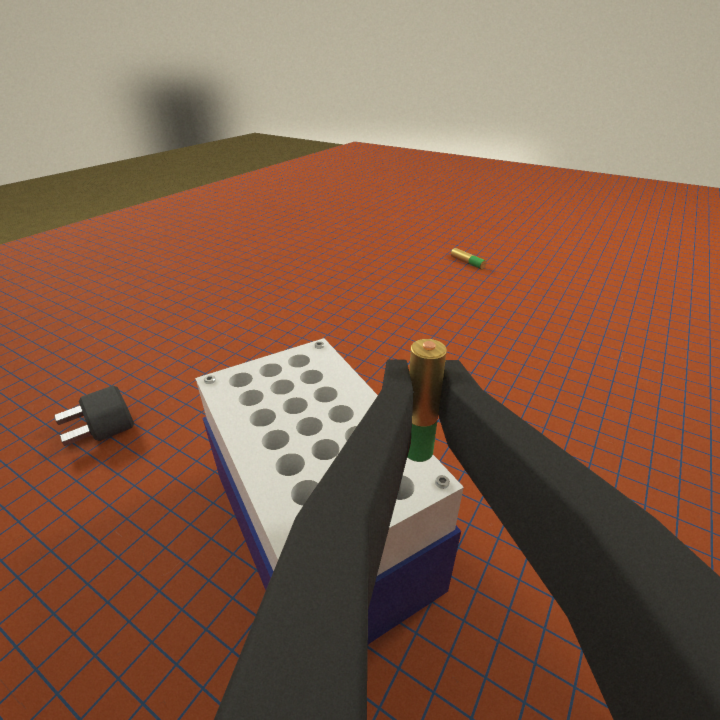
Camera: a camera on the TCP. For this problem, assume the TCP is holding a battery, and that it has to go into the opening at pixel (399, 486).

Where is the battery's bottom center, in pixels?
(418, 451)

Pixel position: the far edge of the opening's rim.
(400, 474)

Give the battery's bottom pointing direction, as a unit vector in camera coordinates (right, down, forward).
[-0.01, 0.82, 0.58]

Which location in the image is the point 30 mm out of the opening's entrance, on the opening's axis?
(403, 427)

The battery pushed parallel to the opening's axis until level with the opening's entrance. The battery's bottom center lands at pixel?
(415, 478)

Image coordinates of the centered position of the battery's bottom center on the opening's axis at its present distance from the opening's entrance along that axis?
(401, 460)

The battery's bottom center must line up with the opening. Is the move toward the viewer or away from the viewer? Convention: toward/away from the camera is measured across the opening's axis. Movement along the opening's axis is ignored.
toward

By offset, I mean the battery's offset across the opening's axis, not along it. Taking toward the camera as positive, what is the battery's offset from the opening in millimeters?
-5 mm

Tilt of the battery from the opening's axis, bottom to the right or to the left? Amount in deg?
0.0°
